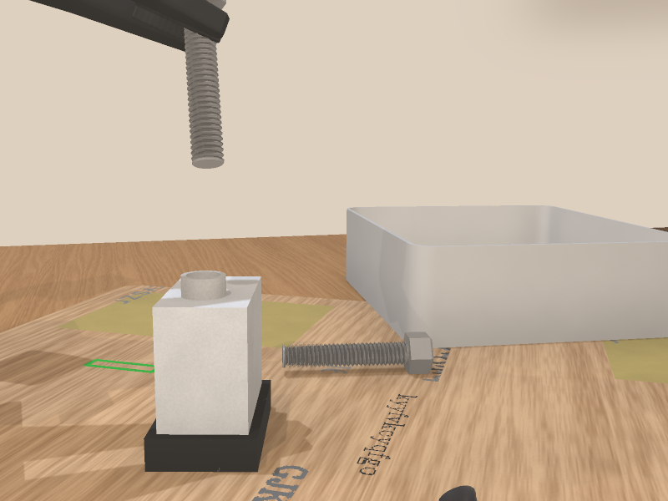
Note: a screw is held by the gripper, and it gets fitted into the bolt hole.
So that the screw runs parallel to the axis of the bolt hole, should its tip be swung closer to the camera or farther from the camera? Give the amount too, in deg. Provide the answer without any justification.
farther, 21°
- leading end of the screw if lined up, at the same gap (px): (201, 164)
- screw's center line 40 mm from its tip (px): (201, 61)
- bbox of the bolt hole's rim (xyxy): [185, 271, 220, 278]
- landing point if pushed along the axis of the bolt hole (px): (210, 274)

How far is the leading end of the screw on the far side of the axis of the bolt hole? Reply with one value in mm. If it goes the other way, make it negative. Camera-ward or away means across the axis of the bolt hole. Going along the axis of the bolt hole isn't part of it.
0

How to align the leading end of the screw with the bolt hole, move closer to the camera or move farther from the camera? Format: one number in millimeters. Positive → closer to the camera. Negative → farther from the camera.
0
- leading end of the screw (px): (208, 164)
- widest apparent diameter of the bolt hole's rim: 35 px
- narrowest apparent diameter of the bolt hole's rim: 7 px
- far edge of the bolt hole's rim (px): (203, 271)
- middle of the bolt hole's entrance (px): (203, 274)
